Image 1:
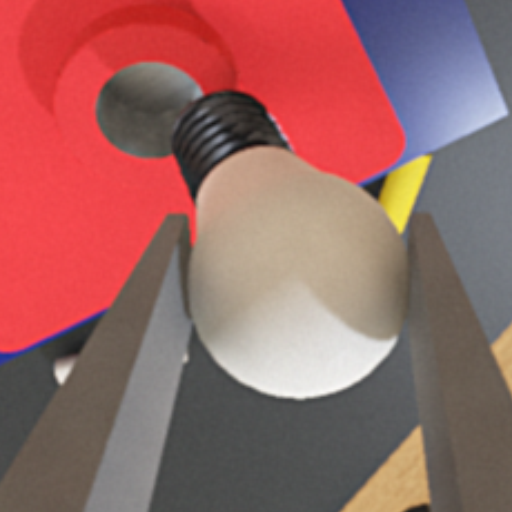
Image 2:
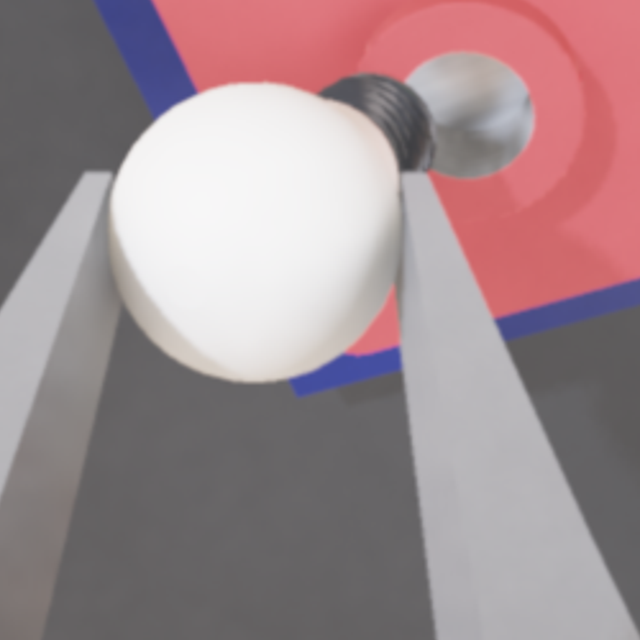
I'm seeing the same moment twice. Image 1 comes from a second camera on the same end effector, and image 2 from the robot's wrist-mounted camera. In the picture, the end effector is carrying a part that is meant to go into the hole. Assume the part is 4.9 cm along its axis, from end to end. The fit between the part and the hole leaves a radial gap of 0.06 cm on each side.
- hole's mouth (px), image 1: [151, 112]
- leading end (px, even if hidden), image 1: [220, 132]
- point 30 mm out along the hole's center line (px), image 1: [150, 215]
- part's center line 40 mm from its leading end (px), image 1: [314, 307]
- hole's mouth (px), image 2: [464, 116]
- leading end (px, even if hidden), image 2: [375, 133]
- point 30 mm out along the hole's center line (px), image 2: [451, 221]
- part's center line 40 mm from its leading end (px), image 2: [233, 247]
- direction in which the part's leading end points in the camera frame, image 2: [0.39, -0.23, 0.89]
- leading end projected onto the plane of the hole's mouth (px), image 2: [383, 109]
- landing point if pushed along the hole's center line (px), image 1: [216, 108]
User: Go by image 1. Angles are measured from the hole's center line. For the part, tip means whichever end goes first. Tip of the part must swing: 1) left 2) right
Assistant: 2
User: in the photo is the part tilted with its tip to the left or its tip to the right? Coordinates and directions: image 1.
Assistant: left
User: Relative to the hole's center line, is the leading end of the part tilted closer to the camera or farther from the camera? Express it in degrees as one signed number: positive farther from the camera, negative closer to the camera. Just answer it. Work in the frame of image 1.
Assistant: -5
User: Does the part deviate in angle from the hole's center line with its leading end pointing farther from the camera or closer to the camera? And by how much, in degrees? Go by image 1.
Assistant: closer, 5 deg
